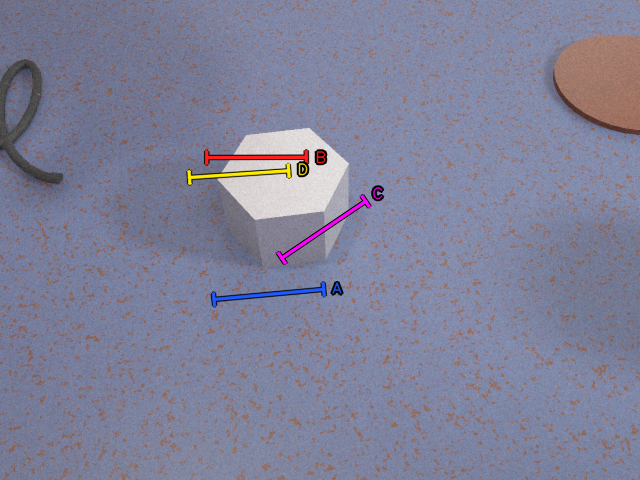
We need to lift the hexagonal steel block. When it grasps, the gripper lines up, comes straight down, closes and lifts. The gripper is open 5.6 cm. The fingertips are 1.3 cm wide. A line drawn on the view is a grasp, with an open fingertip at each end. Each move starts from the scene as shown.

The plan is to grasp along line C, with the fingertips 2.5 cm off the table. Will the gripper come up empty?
Yes.

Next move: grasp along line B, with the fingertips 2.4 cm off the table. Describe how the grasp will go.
A finger hits the hexagonal steel block on the way in.

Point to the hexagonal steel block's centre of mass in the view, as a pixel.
(286, 197)
